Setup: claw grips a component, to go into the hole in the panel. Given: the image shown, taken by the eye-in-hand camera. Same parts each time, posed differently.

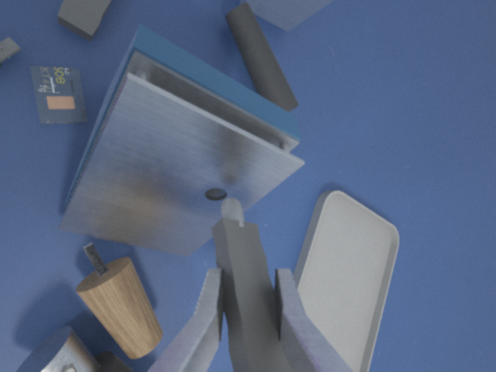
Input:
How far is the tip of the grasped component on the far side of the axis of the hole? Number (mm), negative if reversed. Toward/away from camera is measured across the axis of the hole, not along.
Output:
-3
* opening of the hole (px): [216, 194]
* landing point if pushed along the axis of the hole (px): [229, 190]

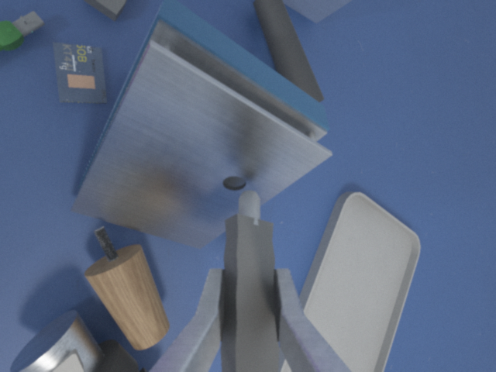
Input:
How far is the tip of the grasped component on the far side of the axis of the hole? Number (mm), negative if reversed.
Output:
1
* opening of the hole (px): [234, 183]
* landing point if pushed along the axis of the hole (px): [249, 184]

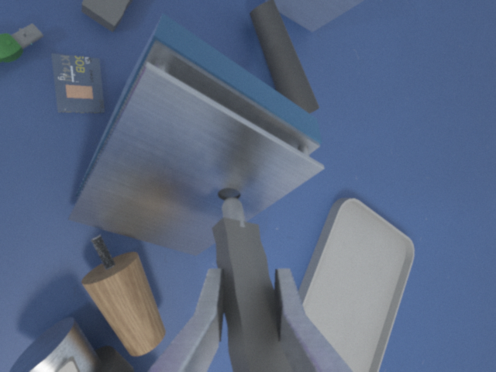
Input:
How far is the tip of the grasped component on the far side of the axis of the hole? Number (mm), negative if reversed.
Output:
2
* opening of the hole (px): [229, 194]
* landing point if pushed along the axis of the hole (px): [231, 196]

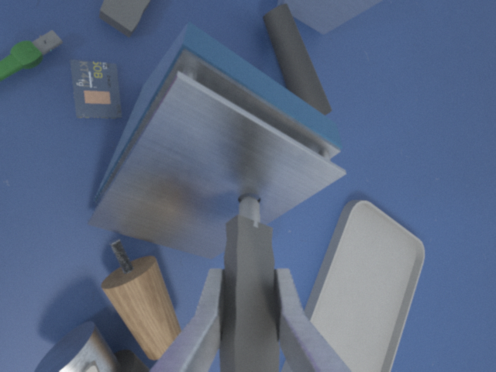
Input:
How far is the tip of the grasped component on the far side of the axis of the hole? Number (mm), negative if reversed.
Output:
0
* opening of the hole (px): [249, 199]
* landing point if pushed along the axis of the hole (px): [249, 199]

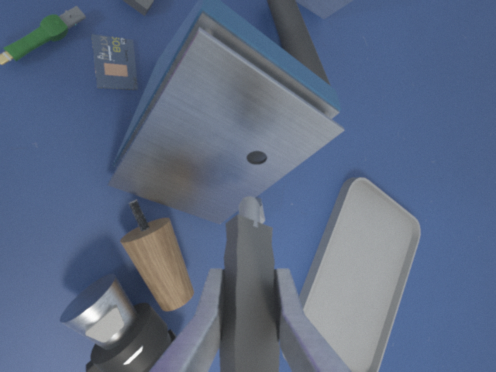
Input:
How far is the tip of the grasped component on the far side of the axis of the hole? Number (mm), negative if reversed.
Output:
1
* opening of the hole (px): [256, 158]
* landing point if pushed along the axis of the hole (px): [249, 159]

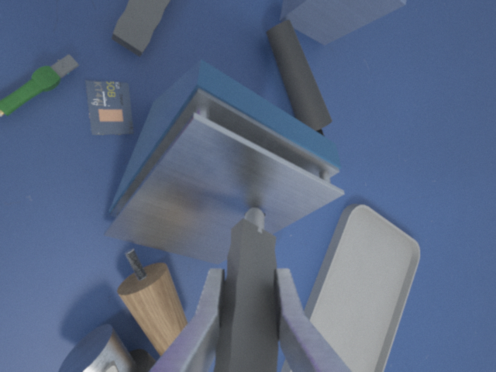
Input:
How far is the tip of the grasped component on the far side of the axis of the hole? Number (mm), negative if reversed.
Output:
-5
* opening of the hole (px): [254, 215]
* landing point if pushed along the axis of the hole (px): [254, 209]

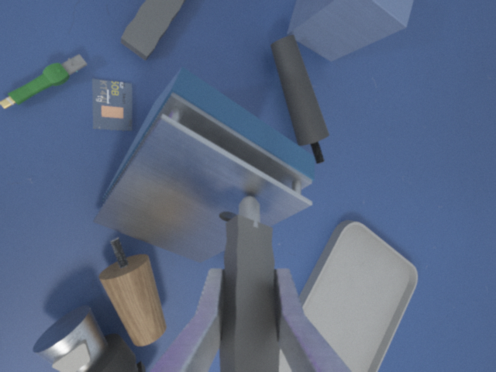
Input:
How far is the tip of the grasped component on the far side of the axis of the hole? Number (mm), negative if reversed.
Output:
-23
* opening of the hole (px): [228, 217]
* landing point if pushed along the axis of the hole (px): [249, 196]

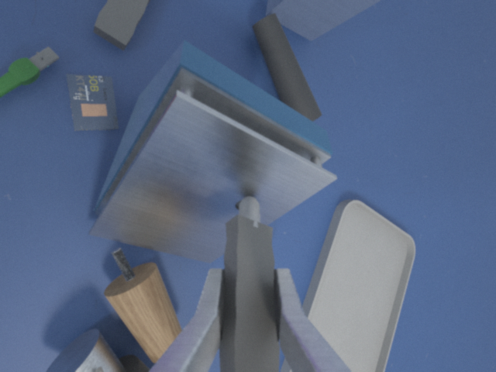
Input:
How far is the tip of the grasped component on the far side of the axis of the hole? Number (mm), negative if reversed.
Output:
-7
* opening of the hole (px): [246, 205]
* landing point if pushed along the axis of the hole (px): [249, 197]
